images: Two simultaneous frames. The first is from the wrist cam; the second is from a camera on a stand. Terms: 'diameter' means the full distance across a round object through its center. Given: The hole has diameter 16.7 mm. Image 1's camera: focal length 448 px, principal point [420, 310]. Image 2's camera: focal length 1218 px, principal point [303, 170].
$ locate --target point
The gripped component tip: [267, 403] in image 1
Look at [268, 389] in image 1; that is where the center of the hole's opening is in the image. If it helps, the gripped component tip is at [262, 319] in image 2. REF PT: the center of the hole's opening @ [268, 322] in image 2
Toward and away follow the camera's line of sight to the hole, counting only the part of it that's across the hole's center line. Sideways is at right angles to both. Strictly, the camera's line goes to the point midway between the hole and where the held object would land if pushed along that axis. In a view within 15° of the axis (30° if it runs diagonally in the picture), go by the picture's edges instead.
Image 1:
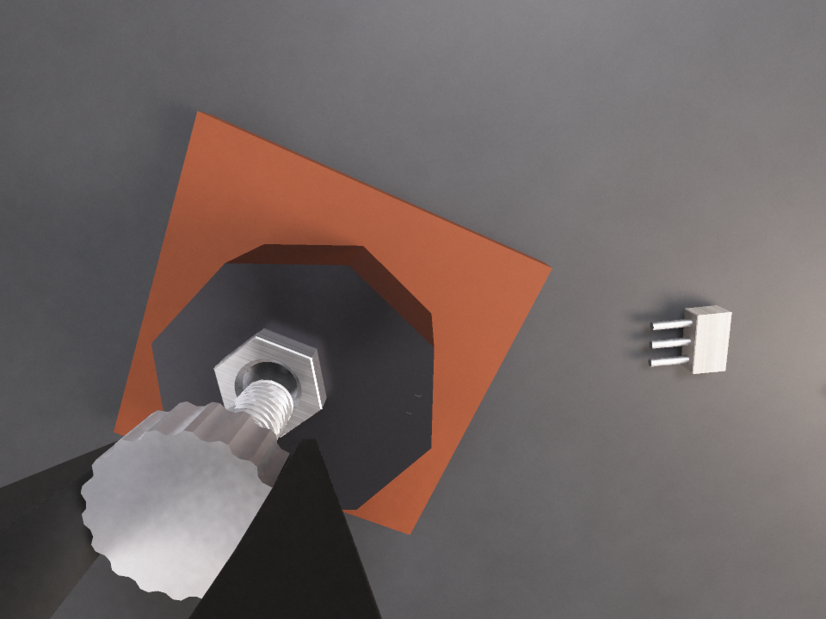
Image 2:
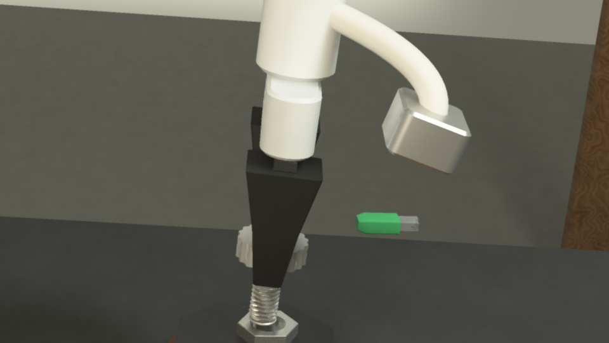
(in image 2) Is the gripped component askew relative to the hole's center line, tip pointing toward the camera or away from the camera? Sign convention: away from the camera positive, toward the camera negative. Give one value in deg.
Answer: 0
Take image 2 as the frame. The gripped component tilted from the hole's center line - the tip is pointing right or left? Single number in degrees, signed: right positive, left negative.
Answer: -3
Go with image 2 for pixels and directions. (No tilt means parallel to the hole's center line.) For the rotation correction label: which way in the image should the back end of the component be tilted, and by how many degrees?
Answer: Left, 3°
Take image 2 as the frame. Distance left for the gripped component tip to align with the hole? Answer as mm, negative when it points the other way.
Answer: -3.4
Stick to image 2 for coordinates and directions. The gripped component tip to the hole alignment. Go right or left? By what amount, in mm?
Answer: right, 3.4 mm
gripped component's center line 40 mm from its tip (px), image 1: [205, 488]
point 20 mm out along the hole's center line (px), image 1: [243, 425]
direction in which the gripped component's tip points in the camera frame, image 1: [0.00, -0.25, 0.97]
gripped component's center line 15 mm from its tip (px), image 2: [265, 295]
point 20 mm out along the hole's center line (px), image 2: [270, 290]
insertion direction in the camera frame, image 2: [-0.08, 0.93, 0.36]
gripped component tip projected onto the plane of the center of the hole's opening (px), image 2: [261, 322]
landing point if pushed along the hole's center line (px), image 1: [270, 399]
